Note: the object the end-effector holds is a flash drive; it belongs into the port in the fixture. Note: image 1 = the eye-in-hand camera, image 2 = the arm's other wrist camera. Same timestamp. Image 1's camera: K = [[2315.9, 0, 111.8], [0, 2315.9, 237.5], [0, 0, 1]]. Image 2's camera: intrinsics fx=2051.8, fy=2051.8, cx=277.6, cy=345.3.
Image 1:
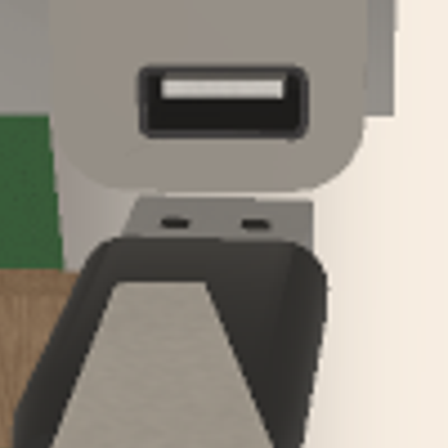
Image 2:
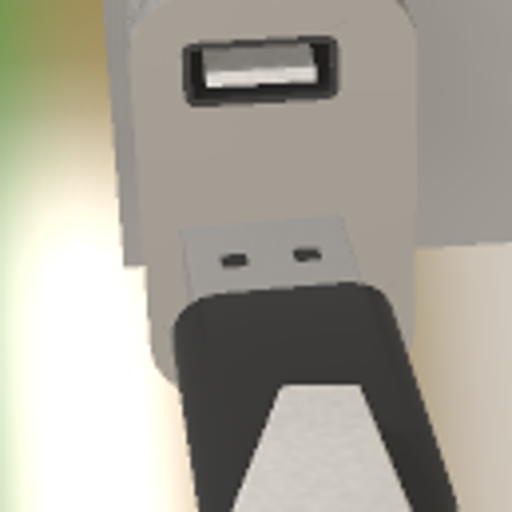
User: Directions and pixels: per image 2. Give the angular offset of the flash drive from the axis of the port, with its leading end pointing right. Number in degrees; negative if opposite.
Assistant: -2.5
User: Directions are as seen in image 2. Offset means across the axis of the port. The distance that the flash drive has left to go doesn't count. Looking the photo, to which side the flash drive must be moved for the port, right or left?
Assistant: Right
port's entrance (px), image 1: (222, 102)
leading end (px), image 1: (225, 227)
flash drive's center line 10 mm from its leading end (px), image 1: (208, 279)
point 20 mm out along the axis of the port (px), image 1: (204, 180)
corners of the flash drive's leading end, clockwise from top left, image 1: (136, 194), (314, 198), (314, 261), (138, 256)
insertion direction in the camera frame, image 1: [0.11, -0.34, 0.94]
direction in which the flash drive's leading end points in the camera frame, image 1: [0.15, -0.33, 0.93]
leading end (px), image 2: (262, 246)
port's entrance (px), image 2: (260, 71)
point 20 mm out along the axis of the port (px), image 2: (279, 178)
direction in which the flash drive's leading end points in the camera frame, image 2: [-0.13, -0.53, 0.84]
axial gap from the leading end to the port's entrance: 3.0 cm
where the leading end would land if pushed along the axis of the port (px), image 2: (236, 74)
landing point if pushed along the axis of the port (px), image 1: (249, 101)
